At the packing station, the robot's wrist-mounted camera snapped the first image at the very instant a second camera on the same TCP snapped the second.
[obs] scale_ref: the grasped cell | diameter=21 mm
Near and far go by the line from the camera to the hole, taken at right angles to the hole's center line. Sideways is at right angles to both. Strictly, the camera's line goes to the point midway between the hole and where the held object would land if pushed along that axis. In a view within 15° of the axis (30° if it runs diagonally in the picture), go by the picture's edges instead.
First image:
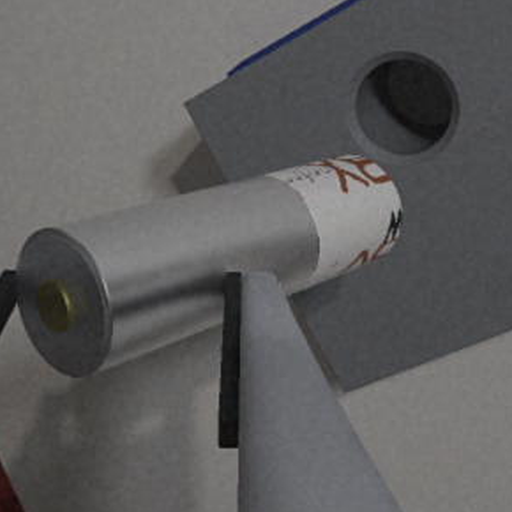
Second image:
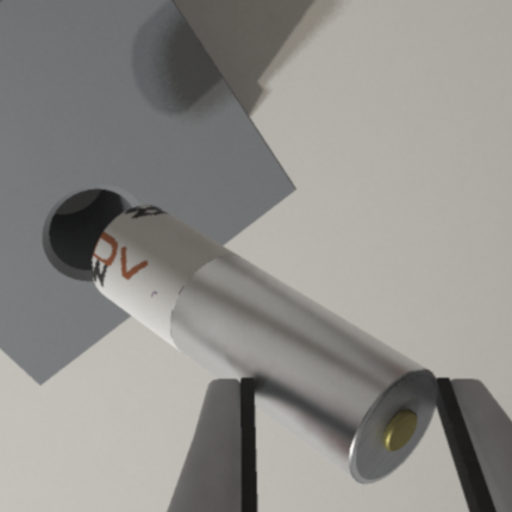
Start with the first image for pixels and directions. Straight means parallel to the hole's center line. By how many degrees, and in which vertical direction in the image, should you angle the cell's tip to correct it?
2.8° up

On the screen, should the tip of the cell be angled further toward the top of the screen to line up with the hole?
Yes

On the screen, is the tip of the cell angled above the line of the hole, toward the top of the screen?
No

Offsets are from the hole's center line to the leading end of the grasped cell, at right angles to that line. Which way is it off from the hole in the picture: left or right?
Left

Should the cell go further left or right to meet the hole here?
right

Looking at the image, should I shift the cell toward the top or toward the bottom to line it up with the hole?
Shift it toward the top of the image.

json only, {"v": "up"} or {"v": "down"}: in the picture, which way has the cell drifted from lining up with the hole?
{"v": "down"}

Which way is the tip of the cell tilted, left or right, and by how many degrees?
Right, 20.7 degrees
